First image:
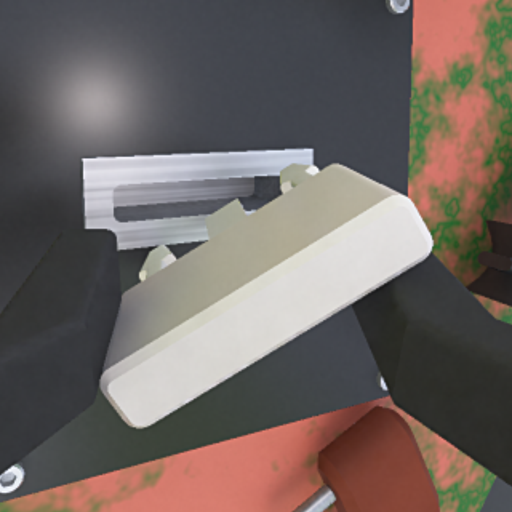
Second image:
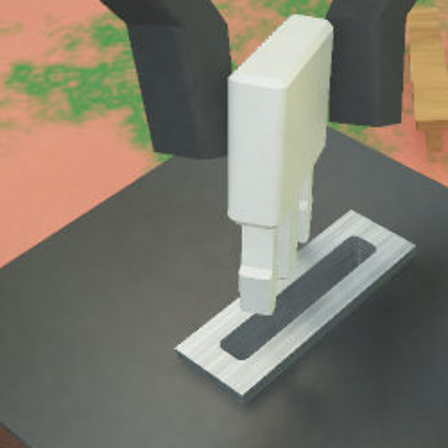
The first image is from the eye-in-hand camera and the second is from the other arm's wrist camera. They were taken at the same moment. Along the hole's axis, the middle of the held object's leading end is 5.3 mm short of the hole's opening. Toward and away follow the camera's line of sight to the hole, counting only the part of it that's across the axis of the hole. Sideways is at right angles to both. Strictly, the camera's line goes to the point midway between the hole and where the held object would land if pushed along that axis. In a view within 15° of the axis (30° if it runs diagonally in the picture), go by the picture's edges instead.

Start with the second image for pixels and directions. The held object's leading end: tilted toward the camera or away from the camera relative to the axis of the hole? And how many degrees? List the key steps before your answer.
If it were straight, the held object would be seen about 46° from end-on
It's seen about 62° from end-on
Its tail end leans 62 - 46 = 16° away from the camera, so its leading end points toward the camera
Final answer: toward, 16 degrees
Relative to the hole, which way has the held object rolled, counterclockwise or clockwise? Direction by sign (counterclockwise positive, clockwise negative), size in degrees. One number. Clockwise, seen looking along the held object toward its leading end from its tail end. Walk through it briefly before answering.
Across its leading end, its midline runs from (262, 267) to (291, 272)
Matched to the hole, that would run from (267, 264) to (287, 275)
So it's rolled about 32° counterclockwise
Final answer: 32
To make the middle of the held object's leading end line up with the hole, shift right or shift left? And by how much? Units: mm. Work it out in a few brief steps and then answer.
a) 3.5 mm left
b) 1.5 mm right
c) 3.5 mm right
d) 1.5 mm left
Leading end at (277, 270), hole at (301, 294)
Gap along the axis ≈ 5.3 mm
Pushed straight in, it lands at (281, 290)
Its miss has a component of 19.1 px left
Scale that way ≈ 5.43 px/mm
Offset = 19.1 / 5.43 = 3.5 mm
Final answer: c
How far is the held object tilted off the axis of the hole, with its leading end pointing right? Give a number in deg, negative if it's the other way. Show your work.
Leading end at (277, 270)
30 mm back along its center line: (284, 105)
If it were straight, that would be at (250, 129)
The difference has a component of 37.9 px right
At about 6.39 px/mm, that's 37.9 / 6.39 = 5.9 mm
Its tail end leans asin(5.9 / 30) = 11° that way, so its leading end points left
Final answer: -11
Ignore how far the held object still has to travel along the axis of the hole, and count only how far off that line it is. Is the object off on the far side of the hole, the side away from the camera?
Yes
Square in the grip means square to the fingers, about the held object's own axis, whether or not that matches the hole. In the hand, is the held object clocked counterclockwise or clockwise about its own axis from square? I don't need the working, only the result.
counterclockwise
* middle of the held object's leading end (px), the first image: (228, 219)
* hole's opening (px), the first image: (208, 197)
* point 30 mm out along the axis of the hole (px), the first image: (290, 227)
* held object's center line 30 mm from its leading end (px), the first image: (253, 283)
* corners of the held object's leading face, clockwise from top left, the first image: (147, 253), (294, 161), (309, 185), (163, 275)
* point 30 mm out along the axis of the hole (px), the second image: (279, 161)
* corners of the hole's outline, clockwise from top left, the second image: (215, 344), (353, 233), (379, 248), (242, 363)
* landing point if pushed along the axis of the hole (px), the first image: (217, 214)
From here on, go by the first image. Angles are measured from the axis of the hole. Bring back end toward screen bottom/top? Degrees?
Toward screen top, 11°
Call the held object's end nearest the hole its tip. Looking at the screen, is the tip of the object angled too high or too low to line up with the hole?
Too high
